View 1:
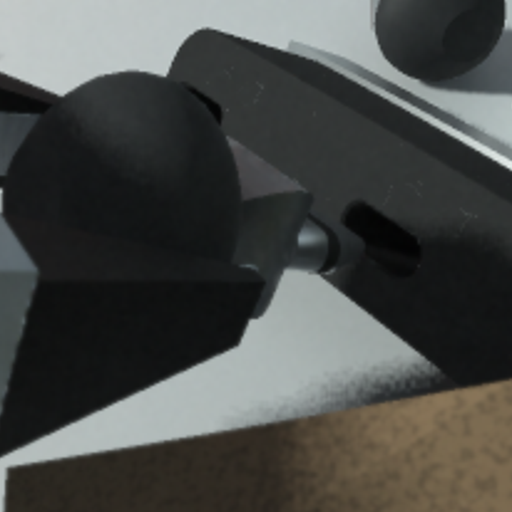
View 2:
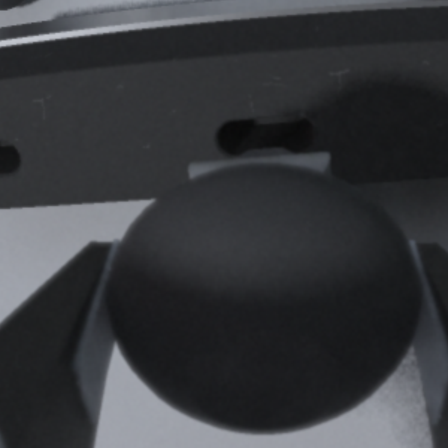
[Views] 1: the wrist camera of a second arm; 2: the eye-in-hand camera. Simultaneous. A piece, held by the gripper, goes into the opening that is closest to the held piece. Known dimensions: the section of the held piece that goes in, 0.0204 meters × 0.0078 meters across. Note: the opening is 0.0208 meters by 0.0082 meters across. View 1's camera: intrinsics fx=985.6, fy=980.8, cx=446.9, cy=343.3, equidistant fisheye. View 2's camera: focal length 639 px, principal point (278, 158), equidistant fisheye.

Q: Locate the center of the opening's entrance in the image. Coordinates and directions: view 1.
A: (378, 239)
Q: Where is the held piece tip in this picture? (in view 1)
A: (348, 240)
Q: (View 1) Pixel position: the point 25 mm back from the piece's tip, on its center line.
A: (241, 225)
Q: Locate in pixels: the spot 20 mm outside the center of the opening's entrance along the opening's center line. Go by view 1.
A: (300, 227)
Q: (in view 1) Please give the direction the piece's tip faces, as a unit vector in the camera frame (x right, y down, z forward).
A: [0.61, 0.02, 0.79]
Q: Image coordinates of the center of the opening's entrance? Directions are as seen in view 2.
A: (266, 137)
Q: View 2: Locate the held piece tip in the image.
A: (265, 156)
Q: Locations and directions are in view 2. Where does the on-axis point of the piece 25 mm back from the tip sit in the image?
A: (265, 219)
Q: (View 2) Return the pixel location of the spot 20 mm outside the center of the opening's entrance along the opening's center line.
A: (265, 179)
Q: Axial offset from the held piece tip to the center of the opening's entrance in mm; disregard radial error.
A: 7.6 mm
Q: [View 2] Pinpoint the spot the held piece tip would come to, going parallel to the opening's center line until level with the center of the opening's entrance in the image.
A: (266, 141)
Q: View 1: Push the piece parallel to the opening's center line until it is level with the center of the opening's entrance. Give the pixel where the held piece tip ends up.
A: (376, 244)
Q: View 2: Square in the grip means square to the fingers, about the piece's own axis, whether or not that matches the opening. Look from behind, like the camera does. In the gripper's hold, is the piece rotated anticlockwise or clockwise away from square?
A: It's rotated anticlockwise by 5 degrees.
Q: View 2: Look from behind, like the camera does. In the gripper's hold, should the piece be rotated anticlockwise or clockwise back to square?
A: It should be rotated clockwise by 5 degrees.
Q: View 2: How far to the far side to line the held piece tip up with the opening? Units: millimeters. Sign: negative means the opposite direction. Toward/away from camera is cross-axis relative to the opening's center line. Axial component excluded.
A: -1.1
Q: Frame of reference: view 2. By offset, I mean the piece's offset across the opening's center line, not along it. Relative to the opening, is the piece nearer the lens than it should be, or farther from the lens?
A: Farther
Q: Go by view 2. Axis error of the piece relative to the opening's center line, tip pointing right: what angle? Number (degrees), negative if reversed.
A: 0
